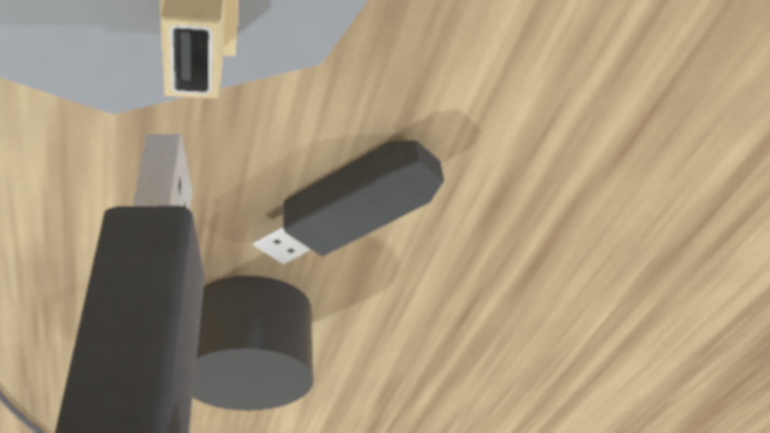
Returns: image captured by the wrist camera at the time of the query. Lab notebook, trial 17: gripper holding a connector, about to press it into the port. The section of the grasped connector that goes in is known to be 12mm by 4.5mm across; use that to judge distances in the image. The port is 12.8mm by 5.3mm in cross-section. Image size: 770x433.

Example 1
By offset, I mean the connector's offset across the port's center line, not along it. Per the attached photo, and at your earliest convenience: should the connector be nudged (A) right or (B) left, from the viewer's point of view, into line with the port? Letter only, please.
A
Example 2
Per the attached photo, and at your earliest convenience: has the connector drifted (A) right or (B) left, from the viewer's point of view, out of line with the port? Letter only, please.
B
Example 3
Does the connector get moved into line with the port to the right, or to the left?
right
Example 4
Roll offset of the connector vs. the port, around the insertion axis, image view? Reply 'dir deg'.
ccw 6
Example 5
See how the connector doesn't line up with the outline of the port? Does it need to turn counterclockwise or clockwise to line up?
clockwise
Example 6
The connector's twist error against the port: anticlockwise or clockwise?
The twist error is anticlockwise.
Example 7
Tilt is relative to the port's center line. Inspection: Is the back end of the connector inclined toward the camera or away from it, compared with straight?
The back end is inclined 2° away from the camera.
